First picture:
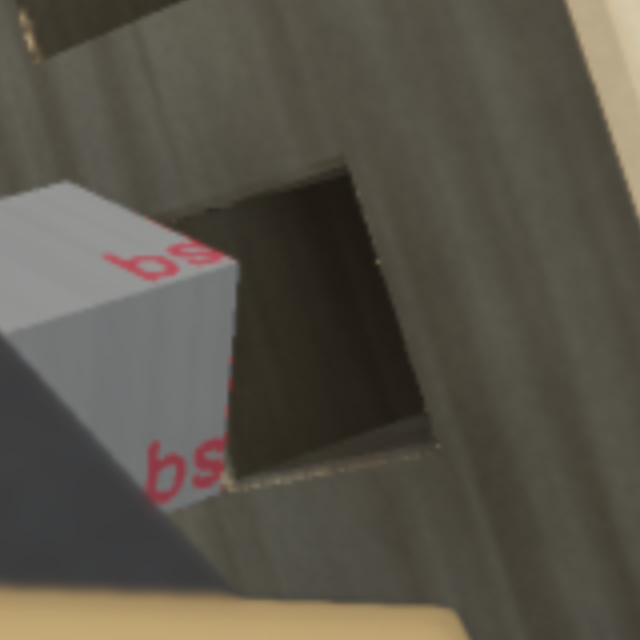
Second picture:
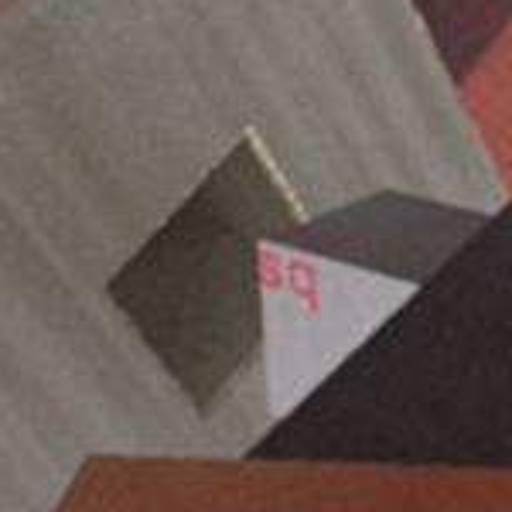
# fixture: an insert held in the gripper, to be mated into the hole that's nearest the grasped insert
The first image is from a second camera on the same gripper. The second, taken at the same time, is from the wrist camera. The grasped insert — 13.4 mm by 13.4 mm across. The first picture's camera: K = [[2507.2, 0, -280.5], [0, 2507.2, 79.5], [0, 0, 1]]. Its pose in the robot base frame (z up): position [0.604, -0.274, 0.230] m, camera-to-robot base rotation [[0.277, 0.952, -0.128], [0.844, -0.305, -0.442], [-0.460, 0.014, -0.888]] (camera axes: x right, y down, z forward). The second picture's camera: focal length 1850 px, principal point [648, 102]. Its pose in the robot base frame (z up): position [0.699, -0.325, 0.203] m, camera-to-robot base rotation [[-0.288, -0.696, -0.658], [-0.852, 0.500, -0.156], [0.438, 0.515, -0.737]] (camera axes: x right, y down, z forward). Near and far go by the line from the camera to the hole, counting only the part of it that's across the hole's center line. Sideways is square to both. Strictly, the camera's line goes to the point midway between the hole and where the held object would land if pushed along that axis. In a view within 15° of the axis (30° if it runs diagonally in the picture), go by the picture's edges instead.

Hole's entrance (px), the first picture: [282, 330]
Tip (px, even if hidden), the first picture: [150, 331]
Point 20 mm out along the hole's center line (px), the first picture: [16, 414]
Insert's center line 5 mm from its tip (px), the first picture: [80, 353]
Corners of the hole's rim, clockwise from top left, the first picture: [150, 227], [339, 166], [429, 443], [229, 482]
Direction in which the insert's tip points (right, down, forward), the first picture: [0.84, -0.18, 0.52]
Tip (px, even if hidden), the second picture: [324, 295]
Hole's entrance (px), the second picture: [227, 276]
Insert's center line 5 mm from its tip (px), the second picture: [374, 311]
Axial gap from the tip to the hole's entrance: 7.2 mm
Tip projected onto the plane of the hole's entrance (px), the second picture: [259, 269]
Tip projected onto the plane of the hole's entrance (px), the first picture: [240, 303]
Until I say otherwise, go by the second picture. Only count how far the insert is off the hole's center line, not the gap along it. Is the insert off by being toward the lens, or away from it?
Away from the lens, 2.9 mm.
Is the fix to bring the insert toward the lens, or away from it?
Toward the lens, 2.9 mm.
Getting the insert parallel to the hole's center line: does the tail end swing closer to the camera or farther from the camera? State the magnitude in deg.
Closer, 1°
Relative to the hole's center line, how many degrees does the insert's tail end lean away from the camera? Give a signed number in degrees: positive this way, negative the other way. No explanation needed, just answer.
+1
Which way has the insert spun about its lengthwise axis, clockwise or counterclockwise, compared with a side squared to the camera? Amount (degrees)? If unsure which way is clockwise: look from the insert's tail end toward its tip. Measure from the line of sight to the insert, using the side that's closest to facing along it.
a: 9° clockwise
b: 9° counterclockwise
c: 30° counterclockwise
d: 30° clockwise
c
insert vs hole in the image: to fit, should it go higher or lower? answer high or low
low
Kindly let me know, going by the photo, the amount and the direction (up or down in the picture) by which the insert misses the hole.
Up, 1.4 mm
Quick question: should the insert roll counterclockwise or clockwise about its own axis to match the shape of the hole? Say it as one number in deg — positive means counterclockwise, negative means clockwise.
+31
